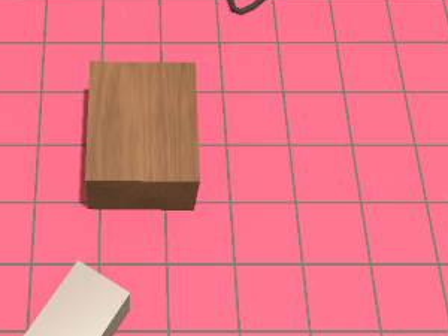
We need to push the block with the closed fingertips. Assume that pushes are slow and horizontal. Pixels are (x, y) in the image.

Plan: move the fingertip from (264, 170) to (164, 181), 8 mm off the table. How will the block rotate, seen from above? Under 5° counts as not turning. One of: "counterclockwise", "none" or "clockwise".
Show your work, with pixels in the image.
In the image, it goes mostly left.
The center of mass is at (141, 135). Projected to the push's height, it's at (141, 143).
The push's line passes below the center of mass.
Pushing left, below the center of mass, turns it clockwise.
Answer: clockwise
